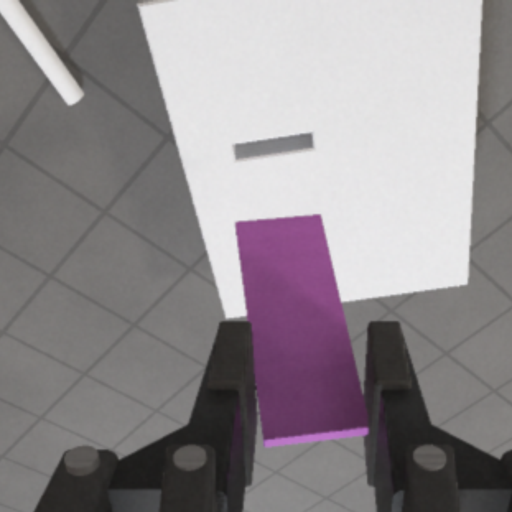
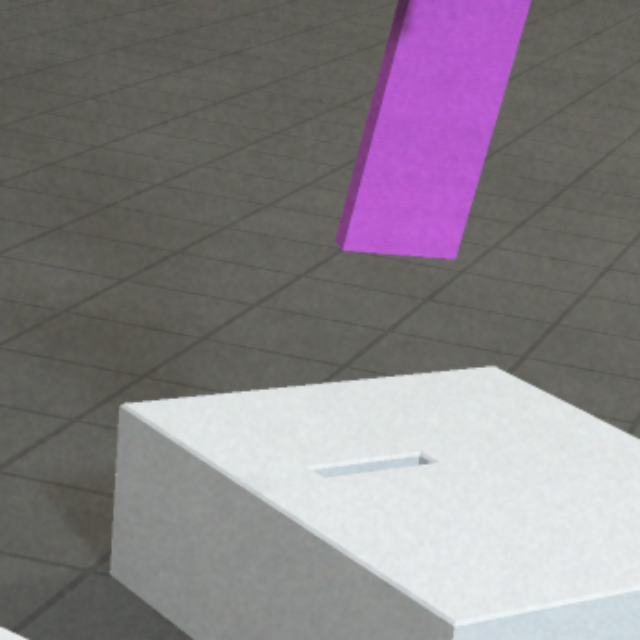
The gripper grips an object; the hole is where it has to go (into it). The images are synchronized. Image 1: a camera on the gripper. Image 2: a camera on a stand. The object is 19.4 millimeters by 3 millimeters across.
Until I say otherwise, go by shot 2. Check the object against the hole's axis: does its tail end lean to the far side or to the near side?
near side
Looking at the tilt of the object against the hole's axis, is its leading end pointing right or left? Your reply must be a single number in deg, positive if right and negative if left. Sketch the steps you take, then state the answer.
Leading end at (395, 251)
30 mm back along its center line: (448, 63)
If it were straight, that would be at (416, 51)
The difference has a component of 32.7 px right
At about 6.93 px/mm, that's 32.7 / 6.93 = 4.7 mm
Its tail end leans asin(4.7 / 30) = 9° that way, so its leading end points left
=> -9
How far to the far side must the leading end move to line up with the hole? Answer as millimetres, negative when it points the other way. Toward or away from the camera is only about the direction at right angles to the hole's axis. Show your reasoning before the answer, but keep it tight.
Shot 2: leading end at (395, 251), hole at (373, 464)
Shot 1: leading end at (278, 221), hole at (273, 146)
Let g be the gap along the axis, d the offset away from shot 2's camera, and s the offset to the right in shot 2
s ≈ -0.1 mm
In shot 2 it looks 32.3 mm out along the axis: 0.94 g + 0.34 d = 32.3
In shot 1 it looks 15.8 mm out along the axis: 0.46 g - 0.77 d + 0.45 s = 15.8
Solving: g = 34.4 mm, d = 0.0 mm
=> 0.0
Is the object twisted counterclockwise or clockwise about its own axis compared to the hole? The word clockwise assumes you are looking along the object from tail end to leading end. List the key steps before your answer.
Across its leading end, its midline runs from (338, 246) to (450, 255)
Matched to the hole, that would run from (342, 250) to (446, 252)
So it's rolled about 7° clockwise
=> clockwise
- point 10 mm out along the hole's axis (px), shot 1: (274, 166)
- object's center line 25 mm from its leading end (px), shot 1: (293, 307)
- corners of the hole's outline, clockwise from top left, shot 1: (231, 145), (312, 132), (314, 148), (235, 160)
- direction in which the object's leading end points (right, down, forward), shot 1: [-0.15, -0.83, 0.54]
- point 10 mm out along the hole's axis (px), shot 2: (380, 403)
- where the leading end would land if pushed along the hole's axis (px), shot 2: (373, 464)
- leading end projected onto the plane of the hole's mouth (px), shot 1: (273, 147)
